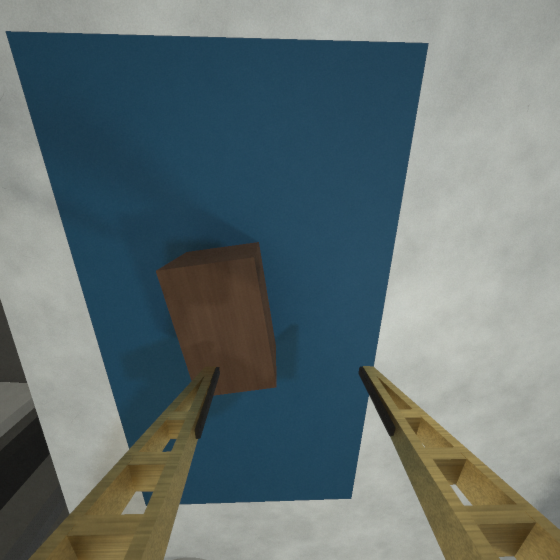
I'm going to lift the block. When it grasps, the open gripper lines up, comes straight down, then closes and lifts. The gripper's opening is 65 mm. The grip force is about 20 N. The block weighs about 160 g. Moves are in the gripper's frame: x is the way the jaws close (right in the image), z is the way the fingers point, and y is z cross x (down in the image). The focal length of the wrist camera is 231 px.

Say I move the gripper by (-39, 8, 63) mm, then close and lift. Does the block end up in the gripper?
Yes
